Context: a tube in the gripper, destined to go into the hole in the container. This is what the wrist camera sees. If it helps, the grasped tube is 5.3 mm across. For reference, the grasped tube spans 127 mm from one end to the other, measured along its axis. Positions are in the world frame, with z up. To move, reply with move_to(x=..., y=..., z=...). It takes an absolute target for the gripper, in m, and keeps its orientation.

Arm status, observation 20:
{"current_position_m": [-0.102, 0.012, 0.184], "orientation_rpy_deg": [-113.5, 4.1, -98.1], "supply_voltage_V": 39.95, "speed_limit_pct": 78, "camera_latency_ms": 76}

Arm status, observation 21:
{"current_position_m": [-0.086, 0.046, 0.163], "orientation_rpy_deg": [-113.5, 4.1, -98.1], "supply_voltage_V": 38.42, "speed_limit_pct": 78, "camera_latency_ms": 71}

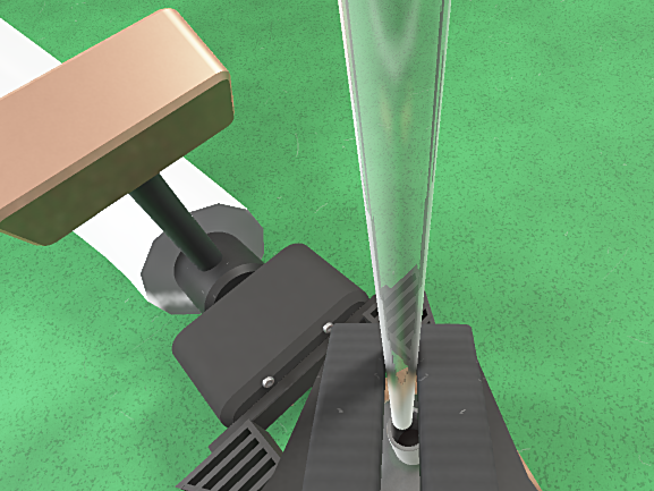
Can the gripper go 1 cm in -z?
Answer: move_to(x=-0.086, y=0.046, z=0.153)
